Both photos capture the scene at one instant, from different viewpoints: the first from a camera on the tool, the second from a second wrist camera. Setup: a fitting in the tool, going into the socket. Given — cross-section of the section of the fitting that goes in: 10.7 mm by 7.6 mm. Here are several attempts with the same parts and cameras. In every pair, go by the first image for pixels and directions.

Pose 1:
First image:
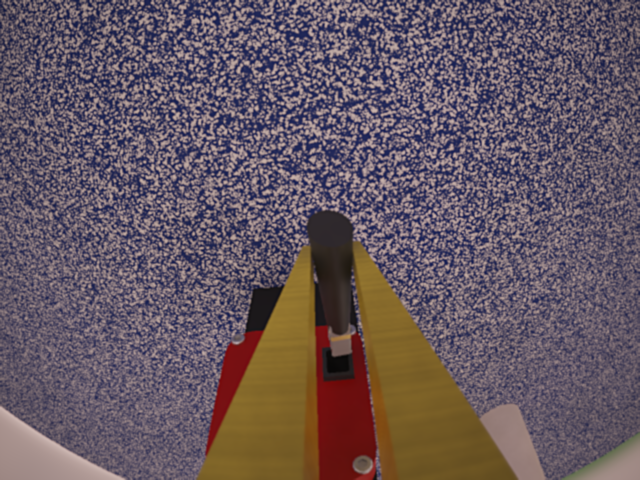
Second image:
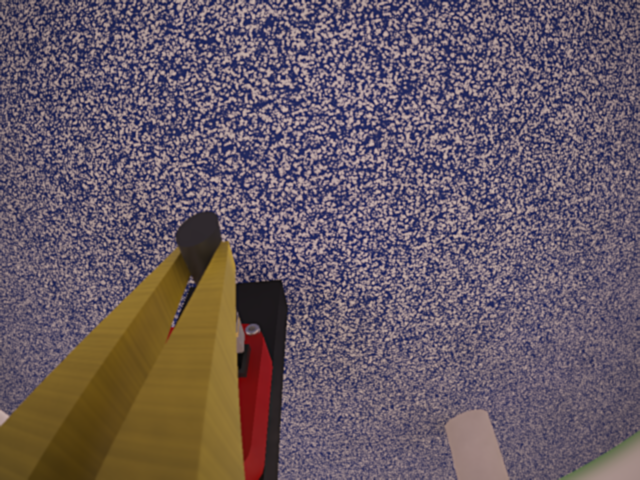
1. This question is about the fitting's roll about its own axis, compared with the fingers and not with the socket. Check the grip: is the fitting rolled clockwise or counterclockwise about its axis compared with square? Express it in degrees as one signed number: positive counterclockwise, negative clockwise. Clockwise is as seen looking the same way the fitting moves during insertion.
+7

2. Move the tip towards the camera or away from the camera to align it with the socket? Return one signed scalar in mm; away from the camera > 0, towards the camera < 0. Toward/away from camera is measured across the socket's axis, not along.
-5.0

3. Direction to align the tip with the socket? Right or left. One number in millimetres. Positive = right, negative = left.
-1.6

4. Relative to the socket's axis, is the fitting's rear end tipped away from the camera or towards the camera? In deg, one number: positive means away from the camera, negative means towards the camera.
+2
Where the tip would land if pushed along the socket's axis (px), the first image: (340, 350)
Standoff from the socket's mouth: 3.2 mm

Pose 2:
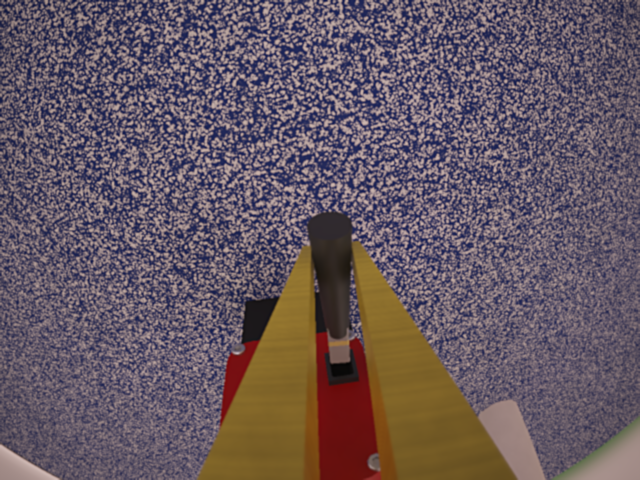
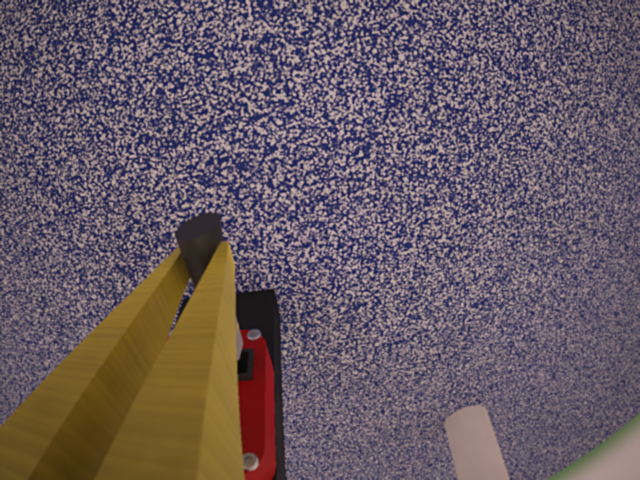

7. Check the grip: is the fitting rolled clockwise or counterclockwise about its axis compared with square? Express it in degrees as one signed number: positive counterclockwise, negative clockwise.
0

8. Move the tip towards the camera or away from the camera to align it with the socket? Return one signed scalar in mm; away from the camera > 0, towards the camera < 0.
+0.4

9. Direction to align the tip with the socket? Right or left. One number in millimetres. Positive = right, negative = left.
+0.3

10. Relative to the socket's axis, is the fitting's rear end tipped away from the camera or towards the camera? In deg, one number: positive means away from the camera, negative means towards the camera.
+6
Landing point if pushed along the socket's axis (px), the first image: (340, 365)
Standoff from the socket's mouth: 7.4 mm
